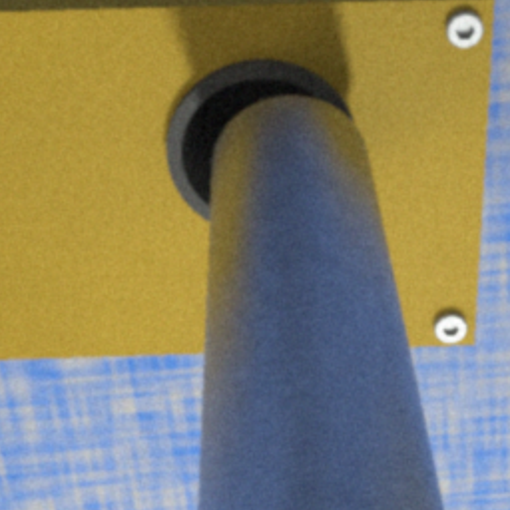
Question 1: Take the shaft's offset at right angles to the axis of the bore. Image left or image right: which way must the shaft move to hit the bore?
Image left
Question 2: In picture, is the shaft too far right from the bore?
Yes
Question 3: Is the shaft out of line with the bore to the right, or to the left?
right
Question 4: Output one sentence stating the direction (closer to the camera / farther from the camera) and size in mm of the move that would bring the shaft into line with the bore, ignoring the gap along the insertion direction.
Move it 3 mm farther from the camera.
